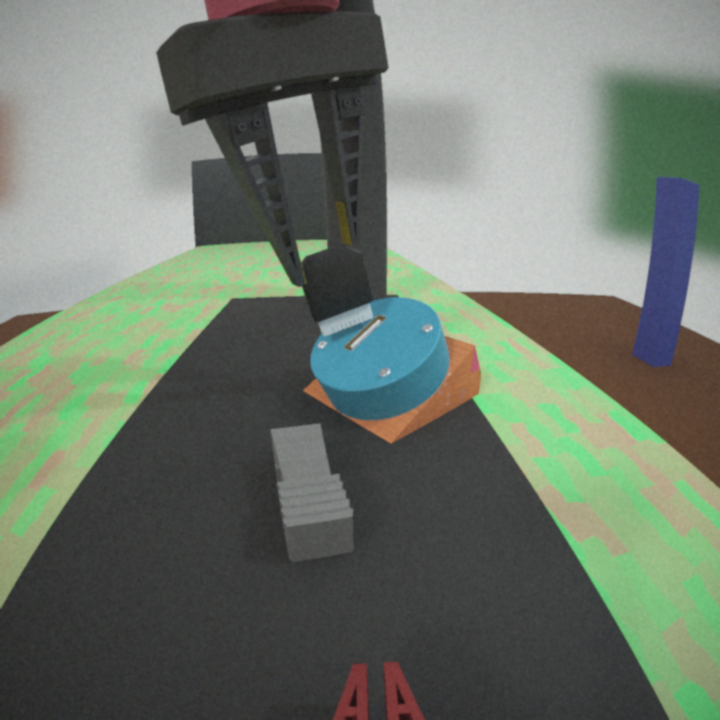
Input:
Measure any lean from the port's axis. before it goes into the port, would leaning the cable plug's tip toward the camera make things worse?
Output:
yes
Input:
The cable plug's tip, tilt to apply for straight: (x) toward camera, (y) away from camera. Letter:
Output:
y
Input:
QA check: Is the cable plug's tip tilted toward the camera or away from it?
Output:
The tip is tilted 4° toward the camera.
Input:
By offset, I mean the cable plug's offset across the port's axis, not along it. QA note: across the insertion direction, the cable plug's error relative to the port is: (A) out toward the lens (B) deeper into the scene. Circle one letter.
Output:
B
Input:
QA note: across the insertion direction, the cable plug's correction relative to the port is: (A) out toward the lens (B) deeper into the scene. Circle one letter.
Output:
A
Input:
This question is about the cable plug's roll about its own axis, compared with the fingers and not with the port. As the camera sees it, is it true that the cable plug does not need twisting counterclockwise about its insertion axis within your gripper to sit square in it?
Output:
No
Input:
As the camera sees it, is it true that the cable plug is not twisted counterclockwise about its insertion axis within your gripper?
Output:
Yes
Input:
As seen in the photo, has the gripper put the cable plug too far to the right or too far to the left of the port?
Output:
It has put it too far to the left.
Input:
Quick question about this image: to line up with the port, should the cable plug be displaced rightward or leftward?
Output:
It should be displaced rightward.
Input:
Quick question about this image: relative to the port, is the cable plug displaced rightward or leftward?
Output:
It's displaced leftward.
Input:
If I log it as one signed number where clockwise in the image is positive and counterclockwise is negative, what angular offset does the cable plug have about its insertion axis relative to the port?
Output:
24°
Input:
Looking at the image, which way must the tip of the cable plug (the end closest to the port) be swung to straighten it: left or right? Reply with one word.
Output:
right
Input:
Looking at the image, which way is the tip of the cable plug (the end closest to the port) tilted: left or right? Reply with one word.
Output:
left
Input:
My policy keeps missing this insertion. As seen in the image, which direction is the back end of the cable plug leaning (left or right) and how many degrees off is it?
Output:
Right, 8 degrees
